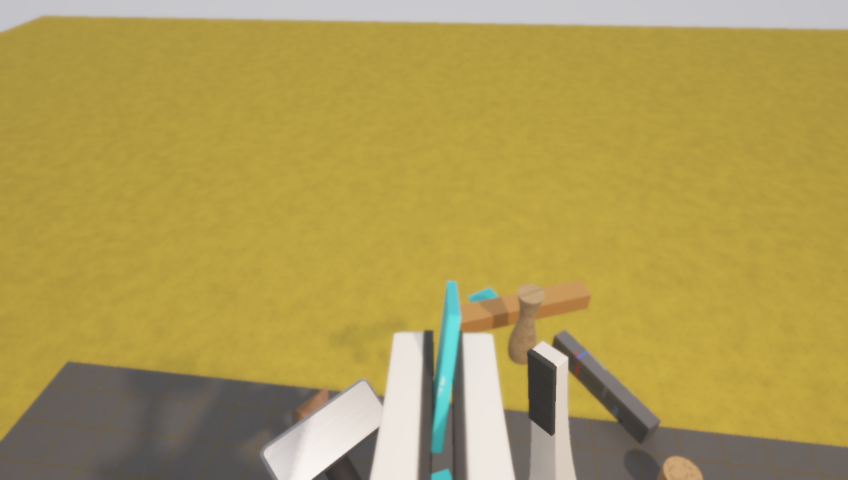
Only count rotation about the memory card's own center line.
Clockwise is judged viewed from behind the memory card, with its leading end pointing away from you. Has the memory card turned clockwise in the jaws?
yes
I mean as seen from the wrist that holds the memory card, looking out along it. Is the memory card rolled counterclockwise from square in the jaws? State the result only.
no
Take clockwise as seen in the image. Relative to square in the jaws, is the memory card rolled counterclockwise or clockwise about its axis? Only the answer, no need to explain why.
clockwise
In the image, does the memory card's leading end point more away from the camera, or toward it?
away
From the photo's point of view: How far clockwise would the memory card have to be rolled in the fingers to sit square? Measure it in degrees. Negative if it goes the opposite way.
-7
